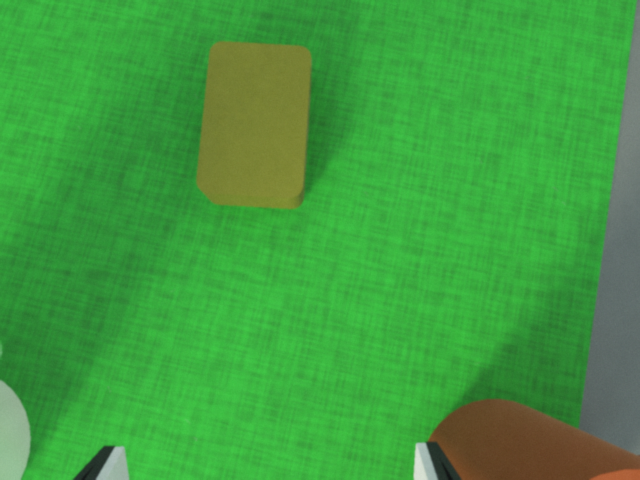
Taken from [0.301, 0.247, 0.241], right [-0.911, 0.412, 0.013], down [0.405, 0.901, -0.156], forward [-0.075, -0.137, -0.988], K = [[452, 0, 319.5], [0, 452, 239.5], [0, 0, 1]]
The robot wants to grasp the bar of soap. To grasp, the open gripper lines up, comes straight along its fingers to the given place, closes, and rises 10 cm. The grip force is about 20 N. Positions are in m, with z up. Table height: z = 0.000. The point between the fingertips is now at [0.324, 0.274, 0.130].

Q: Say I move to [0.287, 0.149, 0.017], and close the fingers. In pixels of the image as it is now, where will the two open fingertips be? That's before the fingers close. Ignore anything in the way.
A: [197, 126] and [324, 126]

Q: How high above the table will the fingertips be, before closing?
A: 0.017 m

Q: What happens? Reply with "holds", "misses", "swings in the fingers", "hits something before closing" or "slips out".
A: holds

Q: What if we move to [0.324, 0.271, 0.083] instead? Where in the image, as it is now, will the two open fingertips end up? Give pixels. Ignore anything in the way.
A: [182, 408] and [380, 405]

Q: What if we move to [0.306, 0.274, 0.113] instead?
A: [217, 412] and [461, 409]
